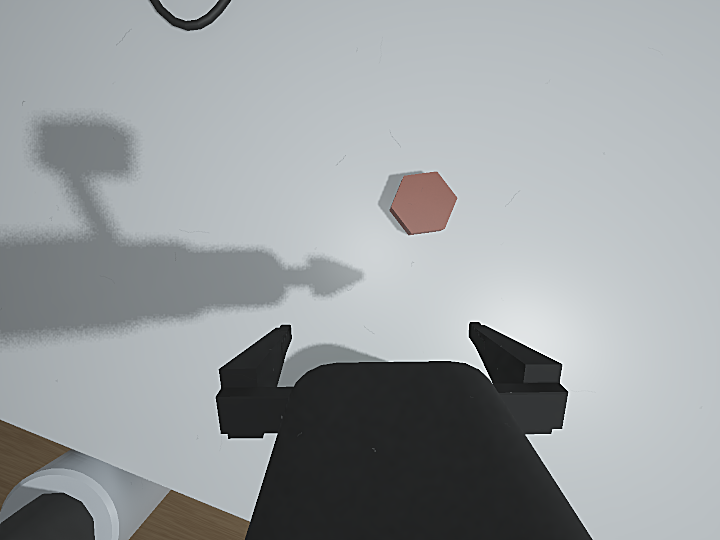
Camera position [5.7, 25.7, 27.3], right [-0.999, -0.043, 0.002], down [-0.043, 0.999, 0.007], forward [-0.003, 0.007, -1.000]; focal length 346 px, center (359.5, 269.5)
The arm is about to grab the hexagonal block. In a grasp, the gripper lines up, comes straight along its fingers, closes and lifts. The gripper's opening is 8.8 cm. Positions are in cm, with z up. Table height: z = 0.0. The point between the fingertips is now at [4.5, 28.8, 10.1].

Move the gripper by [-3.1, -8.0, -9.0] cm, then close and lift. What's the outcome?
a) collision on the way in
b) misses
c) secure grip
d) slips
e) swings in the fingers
c
